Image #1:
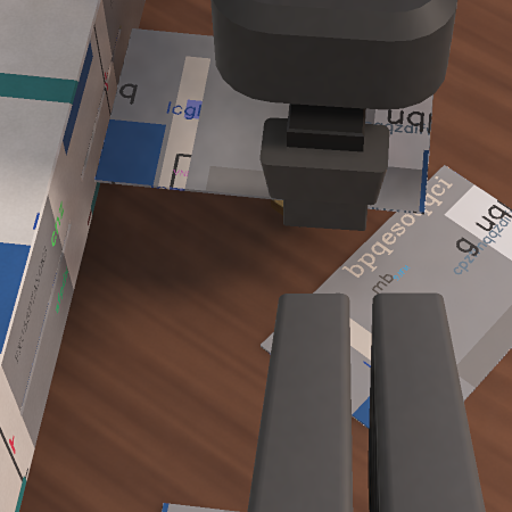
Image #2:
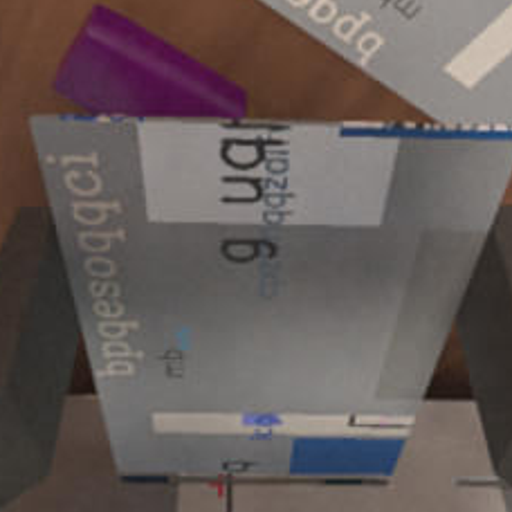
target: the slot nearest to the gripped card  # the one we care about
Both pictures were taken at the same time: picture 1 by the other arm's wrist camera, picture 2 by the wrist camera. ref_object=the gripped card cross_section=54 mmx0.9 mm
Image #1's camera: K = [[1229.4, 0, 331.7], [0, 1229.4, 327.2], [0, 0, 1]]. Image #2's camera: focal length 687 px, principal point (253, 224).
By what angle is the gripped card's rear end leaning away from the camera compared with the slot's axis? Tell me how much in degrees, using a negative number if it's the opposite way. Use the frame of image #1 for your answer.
0.1

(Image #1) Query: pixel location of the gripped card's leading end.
(114, 102)

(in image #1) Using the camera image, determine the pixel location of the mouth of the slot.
(101, 100)

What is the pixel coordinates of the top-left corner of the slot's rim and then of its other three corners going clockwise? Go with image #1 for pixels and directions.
(119, 28), (120, 31), (82, 178), (81, 175)

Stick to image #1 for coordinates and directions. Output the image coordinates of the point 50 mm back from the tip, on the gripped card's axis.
(297, 119)

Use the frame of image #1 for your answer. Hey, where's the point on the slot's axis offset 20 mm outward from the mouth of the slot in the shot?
(175, 107)

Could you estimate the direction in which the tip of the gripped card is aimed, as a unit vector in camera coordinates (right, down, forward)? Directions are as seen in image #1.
[-0.99, -0.10, 0.02]

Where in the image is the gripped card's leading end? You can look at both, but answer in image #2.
(255, 472)

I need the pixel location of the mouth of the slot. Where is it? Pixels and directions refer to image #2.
(253, 479)

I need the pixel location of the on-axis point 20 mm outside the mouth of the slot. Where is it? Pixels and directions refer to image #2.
(257, 431)

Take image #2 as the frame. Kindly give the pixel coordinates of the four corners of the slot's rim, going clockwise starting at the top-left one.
(123, 474), (383, 477), (383, 484), (122, 481)

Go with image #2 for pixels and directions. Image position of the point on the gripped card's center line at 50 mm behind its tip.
(266, 320)

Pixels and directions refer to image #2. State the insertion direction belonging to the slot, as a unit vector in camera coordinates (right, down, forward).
[-0.03, 0.70, 0.71]

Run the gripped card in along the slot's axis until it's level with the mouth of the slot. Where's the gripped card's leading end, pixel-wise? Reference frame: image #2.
(254, 479)

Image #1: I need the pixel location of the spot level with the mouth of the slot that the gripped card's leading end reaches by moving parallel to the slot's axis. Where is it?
(101, 100)
